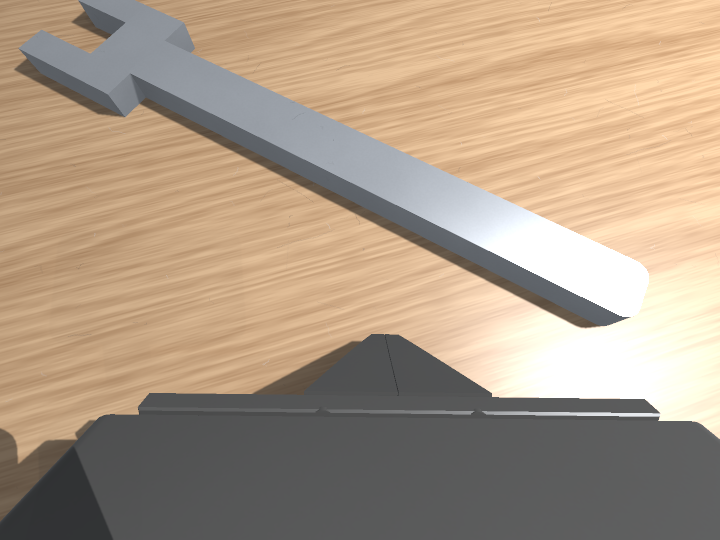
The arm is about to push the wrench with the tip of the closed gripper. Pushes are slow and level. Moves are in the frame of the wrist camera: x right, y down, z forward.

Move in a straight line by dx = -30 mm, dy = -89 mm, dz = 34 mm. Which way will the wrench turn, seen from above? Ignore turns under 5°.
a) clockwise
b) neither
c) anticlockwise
c

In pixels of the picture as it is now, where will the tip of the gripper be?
(311, 127)

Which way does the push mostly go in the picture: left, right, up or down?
up

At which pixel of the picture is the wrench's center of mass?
(285, 133)
